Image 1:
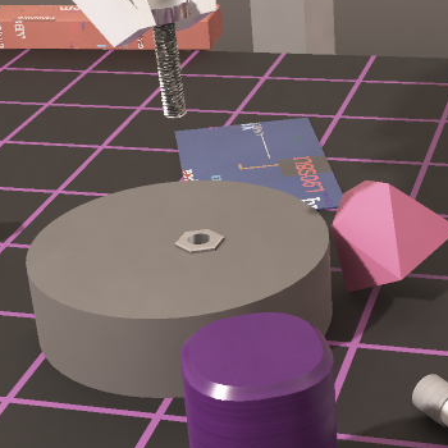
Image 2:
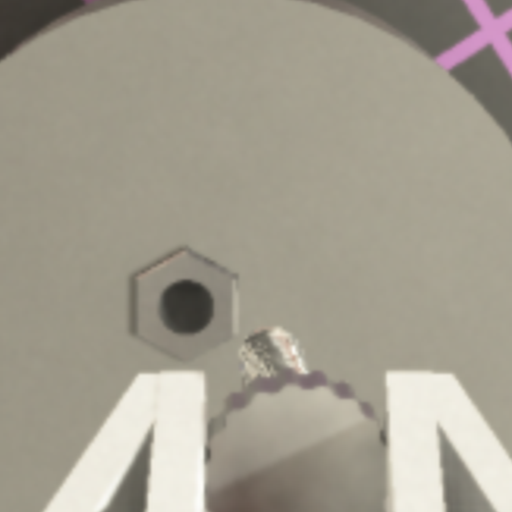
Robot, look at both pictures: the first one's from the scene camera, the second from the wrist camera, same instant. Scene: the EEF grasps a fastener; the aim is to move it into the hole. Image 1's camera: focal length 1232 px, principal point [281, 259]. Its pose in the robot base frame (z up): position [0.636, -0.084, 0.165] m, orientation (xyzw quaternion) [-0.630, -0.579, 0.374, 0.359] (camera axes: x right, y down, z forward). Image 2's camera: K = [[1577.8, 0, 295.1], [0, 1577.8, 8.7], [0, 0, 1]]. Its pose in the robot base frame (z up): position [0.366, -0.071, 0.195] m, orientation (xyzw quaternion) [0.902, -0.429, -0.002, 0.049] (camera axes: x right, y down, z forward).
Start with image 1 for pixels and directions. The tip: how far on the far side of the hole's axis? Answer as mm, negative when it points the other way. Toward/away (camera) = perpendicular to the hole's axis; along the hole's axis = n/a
-11.3

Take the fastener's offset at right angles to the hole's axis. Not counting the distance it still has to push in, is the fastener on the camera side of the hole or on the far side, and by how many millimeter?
On the camera side, 11.3 mm.

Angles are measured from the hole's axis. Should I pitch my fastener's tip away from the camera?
No.

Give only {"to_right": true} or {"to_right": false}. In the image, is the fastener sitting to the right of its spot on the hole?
{"to_right": false}

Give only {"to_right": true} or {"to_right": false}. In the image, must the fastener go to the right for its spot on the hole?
{"to_right": true}
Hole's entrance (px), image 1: [199, 239]
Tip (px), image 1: [175, 114]
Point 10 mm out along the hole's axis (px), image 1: [196, 207]
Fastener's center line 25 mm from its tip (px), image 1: [163, 22]
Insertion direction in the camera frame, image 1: [0.06, 0.88, 0.46]
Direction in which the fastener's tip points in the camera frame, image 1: [0.08, 0.86, 0.50]
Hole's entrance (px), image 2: [186, 307]
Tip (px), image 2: [270, 356]
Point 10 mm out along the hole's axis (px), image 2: [183, 332]
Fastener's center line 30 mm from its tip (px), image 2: [297, 475]
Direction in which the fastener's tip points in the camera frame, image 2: [-0.08, -0.08, 0.99]
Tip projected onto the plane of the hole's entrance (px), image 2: [262, 246]
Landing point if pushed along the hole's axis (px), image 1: [189, 258]
